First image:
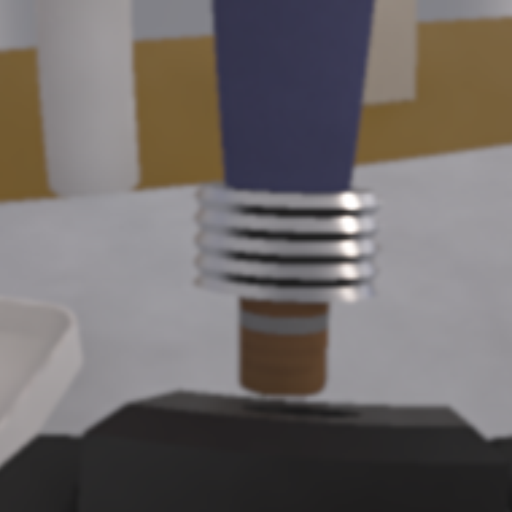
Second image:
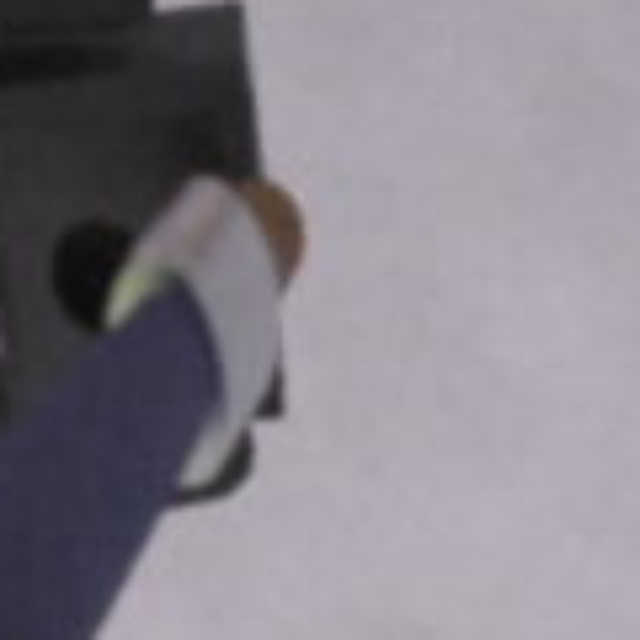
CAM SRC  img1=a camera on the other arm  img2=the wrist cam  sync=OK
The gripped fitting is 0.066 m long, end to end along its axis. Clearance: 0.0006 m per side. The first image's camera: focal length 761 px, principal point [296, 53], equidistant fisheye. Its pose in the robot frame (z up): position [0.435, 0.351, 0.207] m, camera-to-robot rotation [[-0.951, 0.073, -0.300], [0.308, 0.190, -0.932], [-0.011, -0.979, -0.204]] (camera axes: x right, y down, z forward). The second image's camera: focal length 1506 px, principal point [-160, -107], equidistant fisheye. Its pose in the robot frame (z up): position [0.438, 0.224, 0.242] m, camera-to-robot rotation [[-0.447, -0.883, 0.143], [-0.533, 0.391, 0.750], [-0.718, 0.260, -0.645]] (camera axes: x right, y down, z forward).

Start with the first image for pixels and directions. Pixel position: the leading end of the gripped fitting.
[281, 386]
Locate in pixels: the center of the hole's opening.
[301, 411]
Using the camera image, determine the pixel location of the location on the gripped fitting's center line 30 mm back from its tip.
[290, 75]
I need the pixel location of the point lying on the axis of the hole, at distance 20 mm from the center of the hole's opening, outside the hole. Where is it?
[315, 171]
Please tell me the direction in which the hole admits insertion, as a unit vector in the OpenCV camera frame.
[-0.06, 0.93, -0.36]
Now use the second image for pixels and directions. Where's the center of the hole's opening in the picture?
[100, 278]
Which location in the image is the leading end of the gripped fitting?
[265, 230]
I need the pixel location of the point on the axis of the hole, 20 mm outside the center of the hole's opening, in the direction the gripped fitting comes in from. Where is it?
[73, 429]
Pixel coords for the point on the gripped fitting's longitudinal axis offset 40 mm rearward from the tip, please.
[15, 586]
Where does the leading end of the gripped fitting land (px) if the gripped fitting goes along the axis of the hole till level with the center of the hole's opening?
[265, 223]
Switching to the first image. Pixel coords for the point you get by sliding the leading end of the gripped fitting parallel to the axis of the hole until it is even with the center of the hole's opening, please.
[281, 397]
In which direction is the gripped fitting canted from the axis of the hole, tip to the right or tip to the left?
right
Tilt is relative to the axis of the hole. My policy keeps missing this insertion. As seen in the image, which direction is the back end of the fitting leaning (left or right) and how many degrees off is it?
Left, 1.8 degrees
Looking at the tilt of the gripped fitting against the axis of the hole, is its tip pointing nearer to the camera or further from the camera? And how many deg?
further, 18.6°
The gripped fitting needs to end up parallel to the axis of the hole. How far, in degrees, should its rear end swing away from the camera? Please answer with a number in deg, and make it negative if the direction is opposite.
+18.6
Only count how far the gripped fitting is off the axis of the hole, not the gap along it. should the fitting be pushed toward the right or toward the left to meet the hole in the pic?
toward the right
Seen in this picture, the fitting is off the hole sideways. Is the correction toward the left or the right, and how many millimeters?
Toward the right, 1.8 mm
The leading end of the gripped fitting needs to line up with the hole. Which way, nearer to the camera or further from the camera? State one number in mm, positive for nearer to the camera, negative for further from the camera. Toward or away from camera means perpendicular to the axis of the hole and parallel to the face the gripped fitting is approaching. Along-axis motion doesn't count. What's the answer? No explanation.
+12.6
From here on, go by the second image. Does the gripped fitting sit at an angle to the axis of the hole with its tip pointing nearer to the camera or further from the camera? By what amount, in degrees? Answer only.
nearer, 3.3°
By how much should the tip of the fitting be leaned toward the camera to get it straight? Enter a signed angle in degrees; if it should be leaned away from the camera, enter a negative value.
-3.3°
